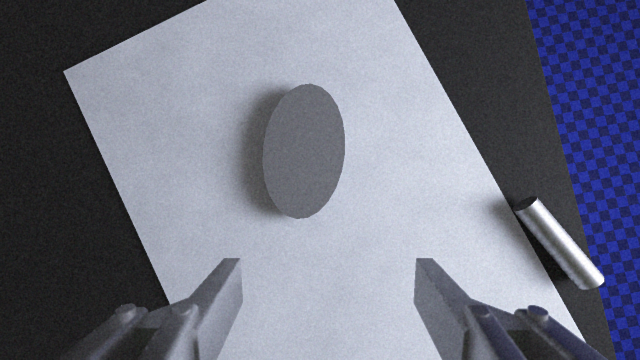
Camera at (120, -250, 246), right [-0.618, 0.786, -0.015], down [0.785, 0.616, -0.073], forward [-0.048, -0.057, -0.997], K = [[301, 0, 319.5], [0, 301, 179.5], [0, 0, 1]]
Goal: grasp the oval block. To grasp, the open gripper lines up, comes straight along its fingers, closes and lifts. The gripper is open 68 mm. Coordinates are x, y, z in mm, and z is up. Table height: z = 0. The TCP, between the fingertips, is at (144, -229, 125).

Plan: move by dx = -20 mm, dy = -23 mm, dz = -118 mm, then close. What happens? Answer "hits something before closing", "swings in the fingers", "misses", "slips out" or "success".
hits something before closing

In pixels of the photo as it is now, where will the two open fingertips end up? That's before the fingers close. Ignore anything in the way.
(275, 203) and (361, 203)

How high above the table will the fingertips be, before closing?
8 mm

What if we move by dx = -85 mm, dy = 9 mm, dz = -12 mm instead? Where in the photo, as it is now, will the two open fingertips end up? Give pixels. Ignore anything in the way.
(383, 134) and (537, 133)

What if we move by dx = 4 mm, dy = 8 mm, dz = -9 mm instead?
(256, 295) and (418, 296)
